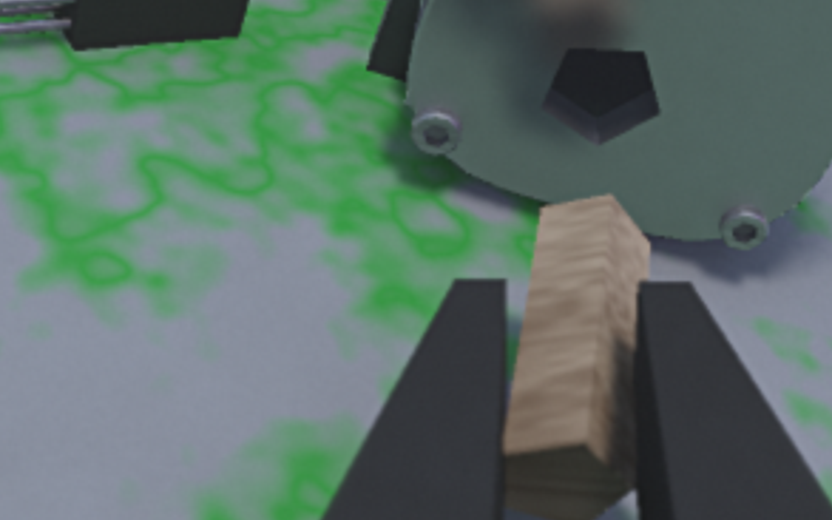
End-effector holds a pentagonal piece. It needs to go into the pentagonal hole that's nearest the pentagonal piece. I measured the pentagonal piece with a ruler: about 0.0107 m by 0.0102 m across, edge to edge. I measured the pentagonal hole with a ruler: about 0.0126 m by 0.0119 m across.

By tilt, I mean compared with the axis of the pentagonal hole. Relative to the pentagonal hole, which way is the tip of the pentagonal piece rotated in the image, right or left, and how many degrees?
Right, 5.3 degrees

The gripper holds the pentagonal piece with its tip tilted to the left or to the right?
The tip is tilted to the right.

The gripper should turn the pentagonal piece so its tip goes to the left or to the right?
So the tip goes to the left.

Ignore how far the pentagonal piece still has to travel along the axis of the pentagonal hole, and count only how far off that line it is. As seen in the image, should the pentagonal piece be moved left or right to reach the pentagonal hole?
Right

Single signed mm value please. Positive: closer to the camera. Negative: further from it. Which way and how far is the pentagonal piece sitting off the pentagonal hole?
-3.7

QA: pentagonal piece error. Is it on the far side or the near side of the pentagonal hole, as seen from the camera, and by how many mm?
Far side, 3.7 mm

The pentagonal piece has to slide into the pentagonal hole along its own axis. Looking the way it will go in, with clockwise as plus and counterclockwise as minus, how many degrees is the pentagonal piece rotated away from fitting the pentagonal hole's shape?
-20.0°
